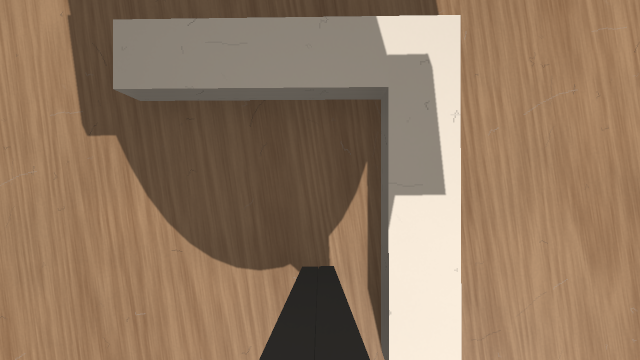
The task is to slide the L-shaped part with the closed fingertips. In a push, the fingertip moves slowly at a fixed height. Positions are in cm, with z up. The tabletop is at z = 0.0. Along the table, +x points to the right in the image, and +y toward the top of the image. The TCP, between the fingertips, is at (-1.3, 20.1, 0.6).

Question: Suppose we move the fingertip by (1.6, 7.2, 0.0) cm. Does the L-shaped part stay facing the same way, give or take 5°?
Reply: Yes.
